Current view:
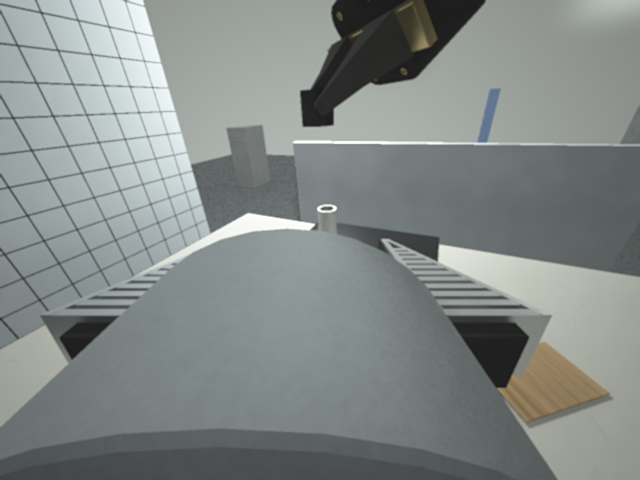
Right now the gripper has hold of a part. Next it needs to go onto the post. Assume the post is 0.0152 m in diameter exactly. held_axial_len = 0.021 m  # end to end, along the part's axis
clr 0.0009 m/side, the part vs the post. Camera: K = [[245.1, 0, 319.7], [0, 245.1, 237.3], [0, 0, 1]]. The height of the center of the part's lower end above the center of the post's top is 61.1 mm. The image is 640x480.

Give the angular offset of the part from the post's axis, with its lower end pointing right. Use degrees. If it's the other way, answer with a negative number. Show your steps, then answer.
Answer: Lower end at (318, 125)
20 mm back along its center line: (316, 91)
If it were straight, that would be at (316, 91)
The difference has a component of 0.0 px left
At about 1.55 px/mm, that's 0.0 / 1.55 = 0.0 mm
Its upper end leans asin(0.0 / 20) = 0° that way
Final answer: 0

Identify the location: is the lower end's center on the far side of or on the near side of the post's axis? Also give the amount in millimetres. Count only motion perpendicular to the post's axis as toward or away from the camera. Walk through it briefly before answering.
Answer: Lower end at (318, 125), post at (326, 208)
Gap along the axis ≈ 61.1 mm
Pushed straight on, it lands at (322, 209)
Its miss has a component of 0.6 px to the near side
Scale that way ≈ 0.46 px/mm
Offset = 0.6 / 0.46 = 1.3 mm
Final answer: 1.3 mm to the near side

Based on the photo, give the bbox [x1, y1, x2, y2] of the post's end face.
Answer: [317, 205, 336, 212]

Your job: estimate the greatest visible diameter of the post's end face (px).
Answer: 19

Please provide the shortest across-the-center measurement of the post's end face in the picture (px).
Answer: 7

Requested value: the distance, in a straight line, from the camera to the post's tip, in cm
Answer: 19.9 cm

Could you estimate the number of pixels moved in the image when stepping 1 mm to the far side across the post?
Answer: 0.5

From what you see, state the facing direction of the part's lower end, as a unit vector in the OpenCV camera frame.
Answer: [0.05, 0.88, 0.47]

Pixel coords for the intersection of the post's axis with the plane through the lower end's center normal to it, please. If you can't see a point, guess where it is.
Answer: (323, 125)

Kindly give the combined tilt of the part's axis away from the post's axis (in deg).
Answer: 0
